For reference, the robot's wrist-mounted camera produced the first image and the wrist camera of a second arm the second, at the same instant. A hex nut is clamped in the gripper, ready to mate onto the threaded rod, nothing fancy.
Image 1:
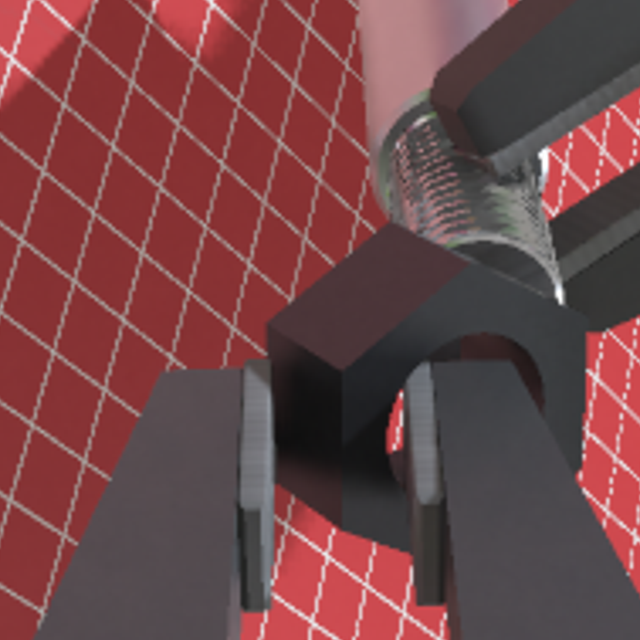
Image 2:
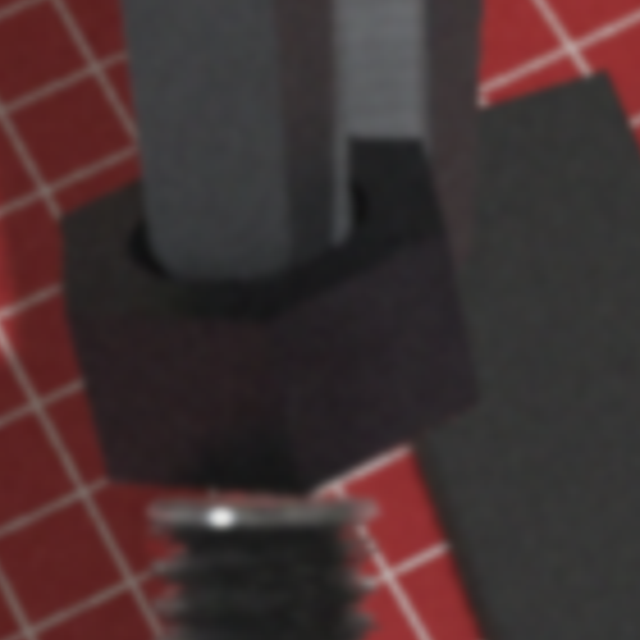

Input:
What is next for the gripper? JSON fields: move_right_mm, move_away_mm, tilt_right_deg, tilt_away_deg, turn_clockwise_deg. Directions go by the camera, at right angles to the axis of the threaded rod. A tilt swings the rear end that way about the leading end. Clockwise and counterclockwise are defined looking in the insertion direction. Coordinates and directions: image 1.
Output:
{"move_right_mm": 7.2, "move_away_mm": -1.3, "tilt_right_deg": -30, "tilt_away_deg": -1, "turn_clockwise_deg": 0}
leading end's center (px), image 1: (386, 371)
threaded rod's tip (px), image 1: (482, 311)
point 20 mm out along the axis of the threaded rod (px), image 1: (504, 441)
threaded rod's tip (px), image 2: (262, 500)
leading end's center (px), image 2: (286, 395)
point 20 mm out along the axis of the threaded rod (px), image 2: (257, 97)
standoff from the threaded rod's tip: 5.1 mm
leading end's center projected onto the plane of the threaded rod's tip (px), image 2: (287, 493)
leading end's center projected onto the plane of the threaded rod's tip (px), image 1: (383, 340)

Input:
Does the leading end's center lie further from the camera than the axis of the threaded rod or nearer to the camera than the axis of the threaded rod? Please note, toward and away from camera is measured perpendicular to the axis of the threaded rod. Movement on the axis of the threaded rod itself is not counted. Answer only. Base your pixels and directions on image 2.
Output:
further
